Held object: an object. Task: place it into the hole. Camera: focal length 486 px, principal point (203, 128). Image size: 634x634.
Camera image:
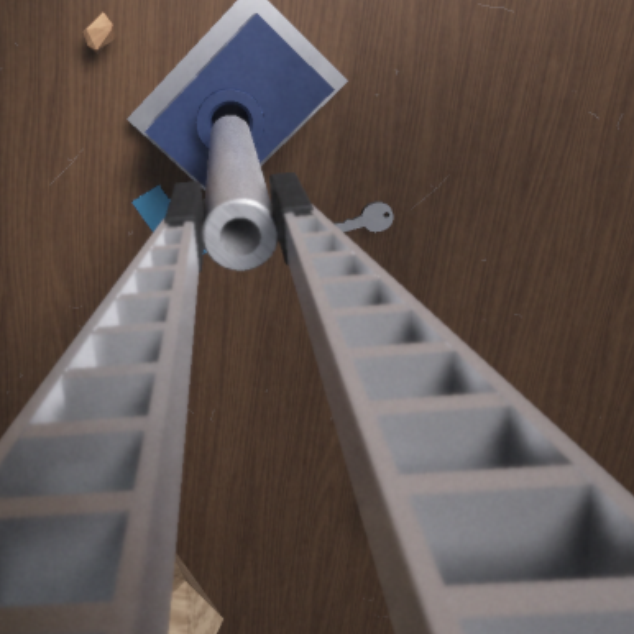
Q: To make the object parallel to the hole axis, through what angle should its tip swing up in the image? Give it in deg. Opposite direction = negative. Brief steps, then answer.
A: Tip at (230, 134)
50 mm back along its center line: (233, 162)
If it were straight, that would be at (233, 162)
The difference has a component of 0.0 px down in the image
At about 2.45 px/mm, that's 0.0 / 2.45 = 0.0 mm
Its tail end leans asin(0.0 / 50) = 0° that way
Answer: 0
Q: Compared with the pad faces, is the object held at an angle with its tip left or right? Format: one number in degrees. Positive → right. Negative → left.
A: 0
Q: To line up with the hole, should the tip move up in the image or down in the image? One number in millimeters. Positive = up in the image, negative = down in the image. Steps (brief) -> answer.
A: Tip at (230, 134), hole at (230, 123)
Gap along the axis ≈ 16.3 mm
Pushed straight in, it lands at (229, 128)
Its miss has a component of 4.4 px down in the image
Scale that way ≈ 1.86 px/mm
Offset = 4.4 / 1.86 = 2.4 mm
Answer: 2.4
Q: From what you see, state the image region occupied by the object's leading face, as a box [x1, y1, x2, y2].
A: [210, 115, 250, 154]
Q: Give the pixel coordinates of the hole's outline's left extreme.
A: (210, 123)
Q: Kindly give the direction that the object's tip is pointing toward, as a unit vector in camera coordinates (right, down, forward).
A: [0.03, -0.21, 0.98]
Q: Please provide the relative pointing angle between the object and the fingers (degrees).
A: 0 degrees
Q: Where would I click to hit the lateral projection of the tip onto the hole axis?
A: (230, 130)
